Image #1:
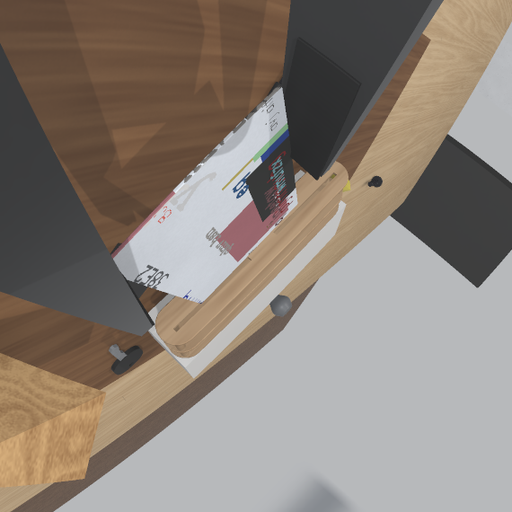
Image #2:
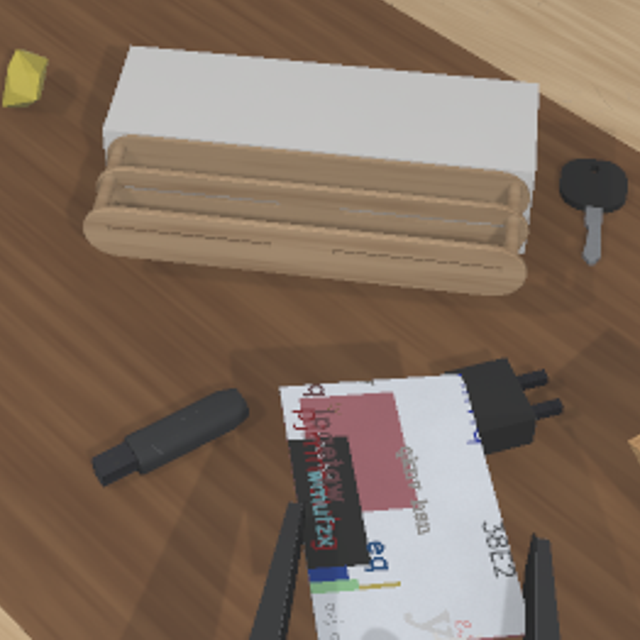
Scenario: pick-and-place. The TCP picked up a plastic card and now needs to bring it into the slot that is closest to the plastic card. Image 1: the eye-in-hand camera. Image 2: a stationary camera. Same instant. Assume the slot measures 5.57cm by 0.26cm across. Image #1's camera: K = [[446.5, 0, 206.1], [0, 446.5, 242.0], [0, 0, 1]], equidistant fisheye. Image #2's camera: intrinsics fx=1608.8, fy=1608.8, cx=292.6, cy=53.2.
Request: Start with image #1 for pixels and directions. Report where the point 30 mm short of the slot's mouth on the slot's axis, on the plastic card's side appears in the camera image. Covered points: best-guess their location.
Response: (208, 272)
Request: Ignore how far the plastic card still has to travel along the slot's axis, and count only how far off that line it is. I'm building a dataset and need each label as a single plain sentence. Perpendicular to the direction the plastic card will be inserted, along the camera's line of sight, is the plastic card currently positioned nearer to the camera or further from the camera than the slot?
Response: It is positioned nearer to the camera.
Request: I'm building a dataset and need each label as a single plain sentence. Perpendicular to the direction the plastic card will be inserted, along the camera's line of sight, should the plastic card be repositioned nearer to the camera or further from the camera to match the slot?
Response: It should be repositioned further from the camera.
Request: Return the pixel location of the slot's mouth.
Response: (213, 293)
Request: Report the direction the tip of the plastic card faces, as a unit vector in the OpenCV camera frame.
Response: [0.23, 0.21, 0.95]
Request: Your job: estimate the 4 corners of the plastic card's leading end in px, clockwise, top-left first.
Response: (293, 205), (295, 206), (203, 301), (202, 299)
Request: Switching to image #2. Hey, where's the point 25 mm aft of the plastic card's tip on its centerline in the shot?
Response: (385, 449)
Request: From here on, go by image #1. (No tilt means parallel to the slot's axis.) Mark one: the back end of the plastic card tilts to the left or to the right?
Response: left
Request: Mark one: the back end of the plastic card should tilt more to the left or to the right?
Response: right
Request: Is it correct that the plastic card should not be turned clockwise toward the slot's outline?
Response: Yes
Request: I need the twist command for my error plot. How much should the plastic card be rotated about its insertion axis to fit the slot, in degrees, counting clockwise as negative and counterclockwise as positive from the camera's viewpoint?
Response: 2°
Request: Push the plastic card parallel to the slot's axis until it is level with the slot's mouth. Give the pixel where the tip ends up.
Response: (248, 303)
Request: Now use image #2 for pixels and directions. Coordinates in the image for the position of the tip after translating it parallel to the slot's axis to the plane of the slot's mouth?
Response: (391, 222)
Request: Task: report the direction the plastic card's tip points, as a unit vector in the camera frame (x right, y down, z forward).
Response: [-0.12, -0.61, 0.79]
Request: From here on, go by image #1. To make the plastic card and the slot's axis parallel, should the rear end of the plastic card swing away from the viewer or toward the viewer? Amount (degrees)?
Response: 12° away
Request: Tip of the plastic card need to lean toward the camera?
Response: Yes
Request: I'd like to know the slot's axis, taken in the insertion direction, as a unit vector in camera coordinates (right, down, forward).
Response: [0.08, 0.43, 0.90]
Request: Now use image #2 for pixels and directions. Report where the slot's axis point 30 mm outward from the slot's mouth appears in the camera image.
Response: (409, 332)
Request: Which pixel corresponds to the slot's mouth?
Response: (416, 261)
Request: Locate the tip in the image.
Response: (371, 381)
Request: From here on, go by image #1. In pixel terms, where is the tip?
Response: (249, 253)
